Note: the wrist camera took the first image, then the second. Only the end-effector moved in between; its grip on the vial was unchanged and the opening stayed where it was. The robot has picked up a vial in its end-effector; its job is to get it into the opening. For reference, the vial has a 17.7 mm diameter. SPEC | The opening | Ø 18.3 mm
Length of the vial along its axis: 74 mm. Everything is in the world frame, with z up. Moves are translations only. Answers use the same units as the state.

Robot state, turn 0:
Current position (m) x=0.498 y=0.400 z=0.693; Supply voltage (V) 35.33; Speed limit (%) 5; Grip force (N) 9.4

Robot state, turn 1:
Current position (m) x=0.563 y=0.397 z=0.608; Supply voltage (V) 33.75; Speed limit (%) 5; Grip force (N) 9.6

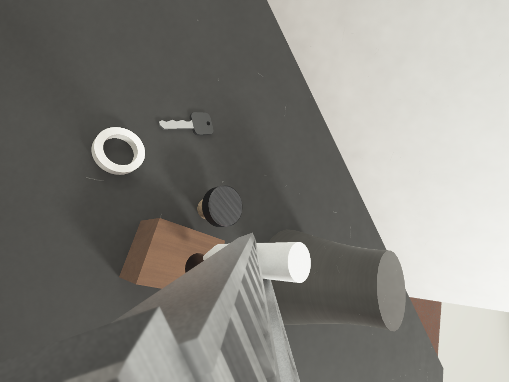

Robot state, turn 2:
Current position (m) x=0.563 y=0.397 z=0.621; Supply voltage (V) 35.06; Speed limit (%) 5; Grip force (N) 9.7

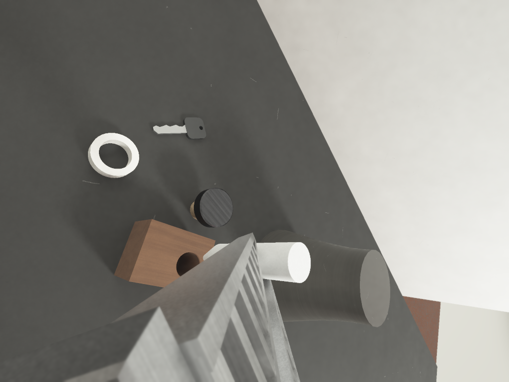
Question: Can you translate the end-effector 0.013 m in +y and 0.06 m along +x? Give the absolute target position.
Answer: x=0.623 y=0.410 z=0.621

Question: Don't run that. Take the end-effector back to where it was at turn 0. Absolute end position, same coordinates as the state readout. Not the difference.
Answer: x=0.498 y=0.400 z=0.693
